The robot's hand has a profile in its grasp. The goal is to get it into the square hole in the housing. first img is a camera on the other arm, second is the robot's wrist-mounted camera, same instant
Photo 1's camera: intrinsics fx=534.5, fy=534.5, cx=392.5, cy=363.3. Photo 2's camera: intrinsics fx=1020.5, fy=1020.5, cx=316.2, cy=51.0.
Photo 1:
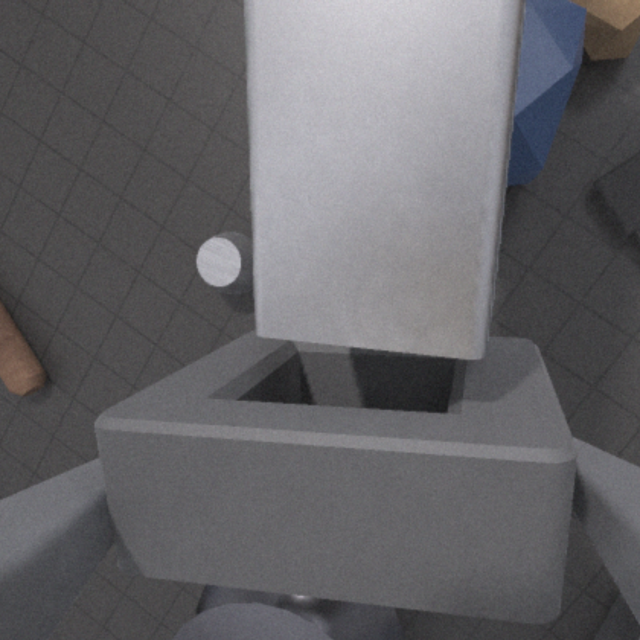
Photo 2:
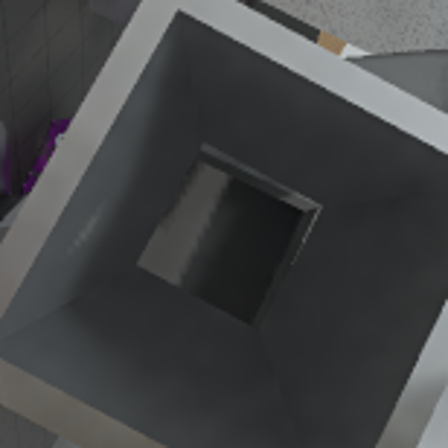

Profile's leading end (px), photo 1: (388, 320)

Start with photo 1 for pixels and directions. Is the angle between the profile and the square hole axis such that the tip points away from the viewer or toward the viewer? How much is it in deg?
2° away

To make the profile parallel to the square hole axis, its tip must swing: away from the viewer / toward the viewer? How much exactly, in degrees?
2° toward
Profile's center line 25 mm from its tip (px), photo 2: (232, 237)

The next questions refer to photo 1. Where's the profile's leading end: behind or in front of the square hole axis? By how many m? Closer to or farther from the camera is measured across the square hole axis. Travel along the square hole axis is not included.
0.0055 m in front

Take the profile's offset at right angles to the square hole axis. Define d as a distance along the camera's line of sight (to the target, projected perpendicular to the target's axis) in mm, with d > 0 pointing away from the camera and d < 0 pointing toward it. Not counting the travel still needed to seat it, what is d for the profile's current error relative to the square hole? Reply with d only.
-5.5
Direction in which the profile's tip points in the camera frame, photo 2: [-0.09, 0.16, 0.98]
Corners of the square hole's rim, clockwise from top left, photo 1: (225, 394), (298, 341), (457, 348), (446, 408)
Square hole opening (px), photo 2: (198, 250)
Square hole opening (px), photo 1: (357, 368)
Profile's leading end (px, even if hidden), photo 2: (230, 235)

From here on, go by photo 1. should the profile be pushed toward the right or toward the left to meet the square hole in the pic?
toward the left

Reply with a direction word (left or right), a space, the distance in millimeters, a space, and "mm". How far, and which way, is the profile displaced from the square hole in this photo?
right 4.8 mm

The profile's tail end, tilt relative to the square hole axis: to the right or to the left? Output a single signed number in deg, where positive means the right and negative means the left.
2

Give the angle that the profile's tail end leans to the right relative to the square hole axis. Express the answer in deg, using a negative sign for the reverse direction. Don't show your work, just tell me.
2
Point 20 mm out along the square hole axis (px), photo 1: (355, 243)
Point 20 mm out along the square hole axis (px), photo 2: (190, 258)
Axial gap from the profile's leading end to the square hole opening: 0.0091 m
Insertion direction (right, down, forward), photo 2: [-0.05, 0.13, 0.99]
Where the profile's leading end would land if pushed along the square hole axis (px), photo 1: (388, 378)
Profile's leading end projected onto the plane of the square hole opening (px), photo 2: (232, 232)

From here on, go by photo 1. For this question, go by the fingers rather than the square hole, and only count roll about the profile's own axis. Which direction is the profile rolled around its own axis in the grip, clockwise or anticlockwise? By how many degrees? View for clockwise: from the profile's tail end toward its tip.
28° clockwise
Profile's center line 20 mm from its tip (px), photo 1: (394, 179)

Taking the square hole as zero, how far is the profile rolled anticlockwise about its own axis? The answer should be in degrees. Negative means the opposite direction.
-3

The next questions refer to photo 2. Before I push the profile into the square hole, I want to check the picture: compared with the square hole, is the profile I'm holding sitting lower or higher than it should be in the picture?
higher
